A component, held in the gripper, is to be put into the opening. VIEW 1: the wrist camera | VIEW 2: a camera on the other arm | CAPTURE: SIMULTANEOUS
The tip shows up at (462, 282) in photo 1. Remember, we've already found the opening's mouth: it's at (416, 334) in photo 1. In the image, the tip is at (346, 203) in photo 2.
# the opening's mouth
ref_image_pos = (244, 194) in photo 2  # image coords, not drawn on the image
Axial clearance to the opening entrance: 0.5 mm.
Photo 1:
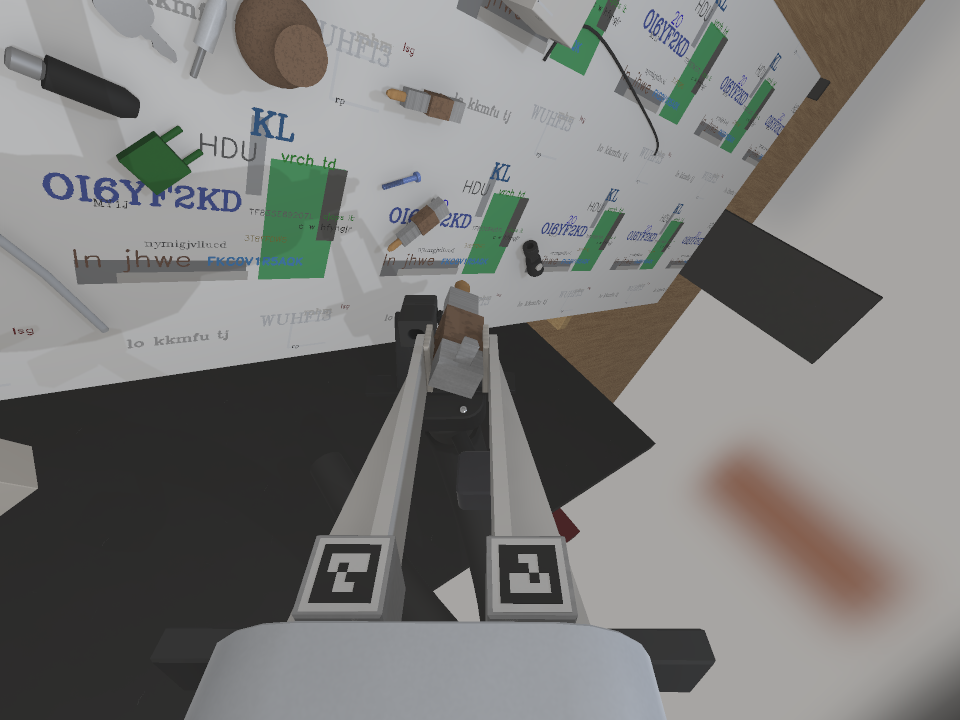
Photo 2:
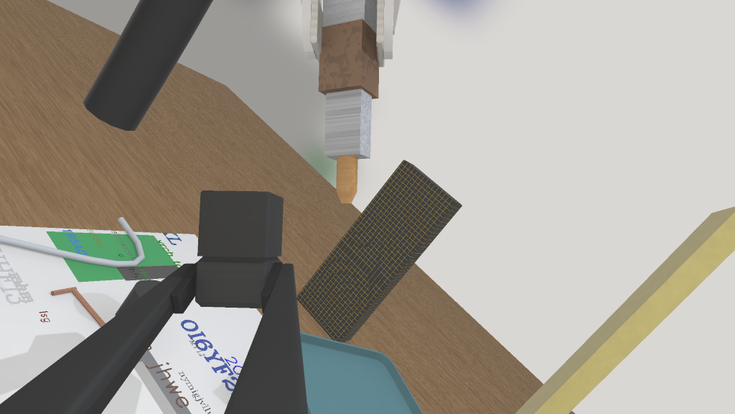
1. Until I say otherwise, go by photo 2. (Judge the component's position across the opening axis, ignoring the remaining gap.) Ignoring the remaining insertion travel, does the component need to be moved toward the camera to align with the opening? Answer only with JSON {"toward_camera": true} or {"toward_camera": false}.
{"toward_camera": true}
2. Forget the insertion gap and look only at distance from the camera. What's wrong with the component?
Too far from the camera.
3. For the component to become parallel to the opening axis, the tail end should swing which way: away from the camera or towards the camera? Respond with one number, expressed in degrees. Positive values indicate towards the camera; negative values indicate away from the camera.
0
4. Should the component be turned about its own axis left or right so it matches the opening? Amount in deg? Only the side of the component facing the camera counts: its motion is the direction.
22° right
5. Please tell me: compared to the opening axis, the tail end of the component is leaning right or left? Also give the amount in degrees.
0°
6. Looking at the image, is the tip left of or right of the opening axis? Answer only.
right
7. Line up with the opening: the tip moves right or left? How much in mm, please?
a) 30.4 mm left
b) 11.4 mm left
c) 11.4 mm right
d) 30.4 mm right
a
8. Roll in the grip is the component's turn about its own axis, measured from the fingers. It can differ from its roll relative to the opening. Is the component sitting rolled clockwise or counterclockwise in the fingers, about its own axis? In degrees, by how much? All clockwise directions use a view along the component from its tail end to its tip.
22° clockwise
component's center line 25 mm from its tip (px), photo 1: (460, 309)
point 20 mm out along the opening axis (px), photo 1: (411, 357)
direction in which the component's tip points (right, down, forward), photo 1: [0.00, -0.60, 0.80]
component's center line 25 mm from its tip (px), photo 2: (348, 130)
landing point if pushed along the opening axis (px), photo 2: (346, 205)
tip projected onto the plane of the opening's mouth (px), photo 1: (462, 282)
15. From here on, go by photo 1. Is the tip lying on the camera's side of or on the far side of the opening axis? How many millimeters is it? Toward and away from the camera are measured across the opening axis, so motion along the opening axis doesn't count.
34.4 mm to the camera's side
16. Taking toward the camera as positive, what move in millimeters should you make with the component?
-34.4 mm
